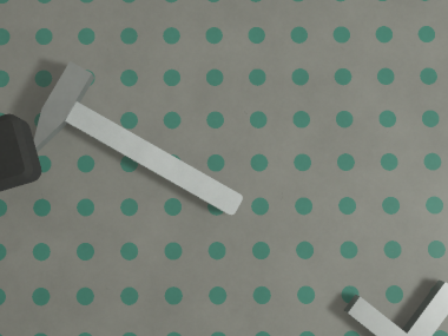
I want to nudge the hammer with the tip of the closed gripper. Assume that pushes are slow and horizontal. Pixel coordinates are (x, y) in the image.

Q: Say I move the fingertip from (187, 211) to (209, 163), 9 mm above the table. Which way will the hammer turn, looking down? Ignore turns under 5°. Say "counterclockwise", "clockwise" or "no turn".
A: counterclockwise
